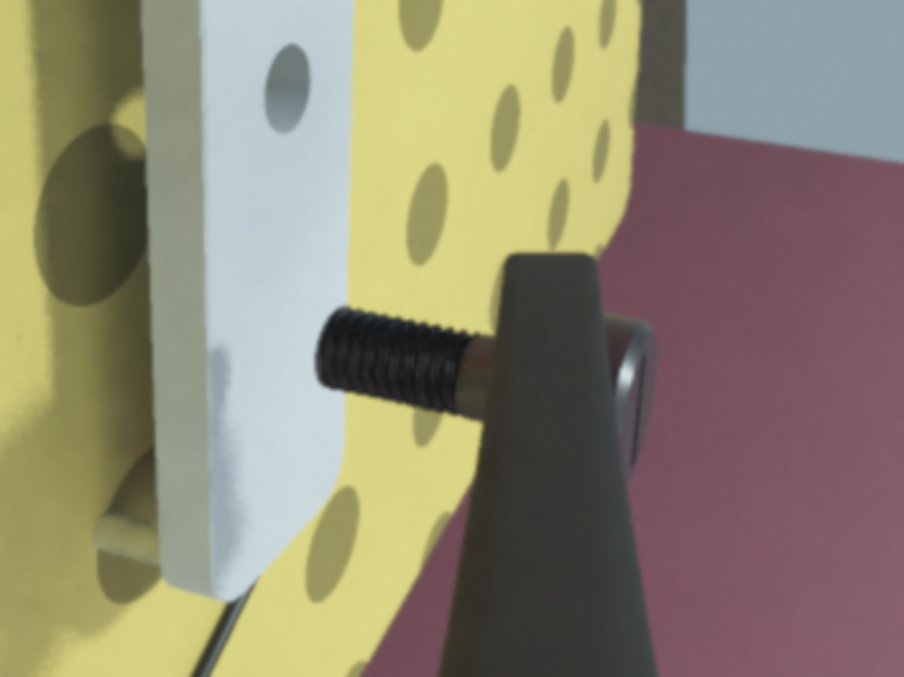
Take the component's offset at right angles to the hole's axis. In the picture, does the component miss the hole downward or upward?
It misses downward in the picture.
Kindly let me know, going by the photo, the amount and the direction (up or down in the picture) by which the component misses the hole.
Down, 29.3 mm
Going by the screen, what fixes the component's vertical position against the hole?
Bring it higher
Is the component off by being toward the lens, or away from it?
Toward the lens, 5.9 mm.
